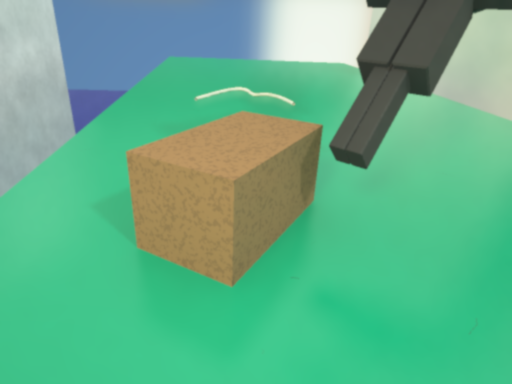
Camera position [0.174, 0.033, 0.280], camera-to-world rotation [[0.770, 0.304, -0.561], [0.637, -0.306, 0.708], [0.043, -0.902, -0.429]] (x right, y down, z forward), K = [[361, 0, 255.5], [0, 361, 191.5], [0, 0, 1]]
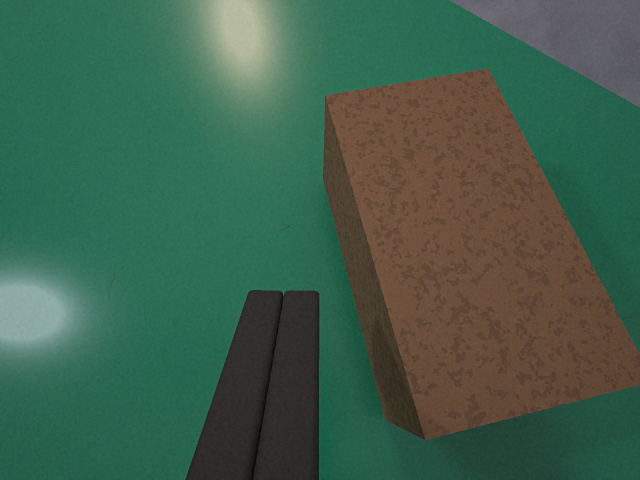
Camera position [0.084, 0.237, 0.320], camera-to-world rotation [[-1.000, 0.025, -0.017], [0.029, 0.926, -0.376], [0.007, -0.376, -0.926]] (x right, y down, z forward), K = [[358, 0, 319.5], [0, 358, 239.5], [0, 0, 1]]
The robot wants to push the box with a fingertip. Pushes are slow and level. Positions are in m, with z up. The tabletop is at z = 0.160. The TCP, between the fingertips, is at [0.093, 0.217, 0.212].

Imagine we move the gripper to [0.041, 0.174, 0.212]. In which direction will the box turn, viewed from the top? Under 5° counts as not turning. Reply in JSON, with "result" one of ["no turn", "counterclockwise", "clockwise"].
{"result": "clockwise"}
